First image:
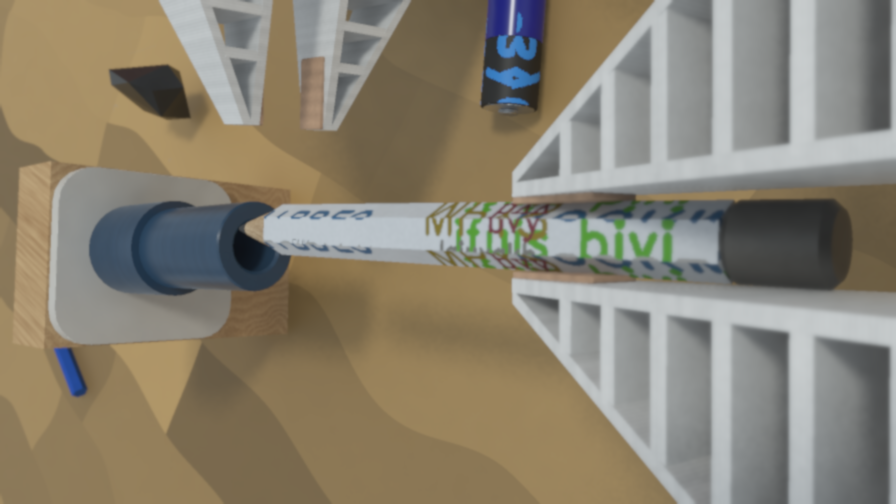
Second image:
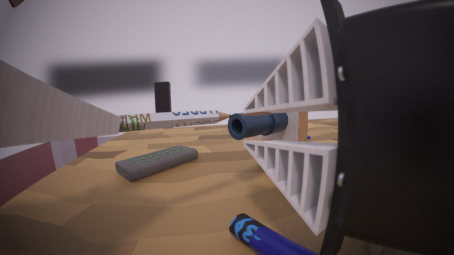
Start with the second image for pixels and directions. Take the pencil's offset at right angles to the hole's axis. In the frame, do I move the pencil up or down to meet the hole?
down
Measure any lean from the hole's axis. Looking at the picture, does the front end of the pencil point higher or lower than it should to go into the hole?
lower
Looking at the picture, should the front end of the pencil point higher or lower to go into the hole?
higher
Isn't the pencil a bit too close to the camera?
Yes
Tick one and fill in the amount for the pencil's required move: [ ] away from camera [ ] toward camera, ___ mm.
Away from camera, 4.7 mm
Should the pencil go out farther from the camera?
Yes
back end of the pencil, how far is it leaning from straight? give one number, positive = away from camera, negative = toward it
+2°
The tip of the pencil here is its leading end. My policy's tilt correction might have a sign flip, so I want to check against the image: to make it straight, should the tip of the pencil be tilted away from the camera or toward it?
The tip should be tilted away from the camera.
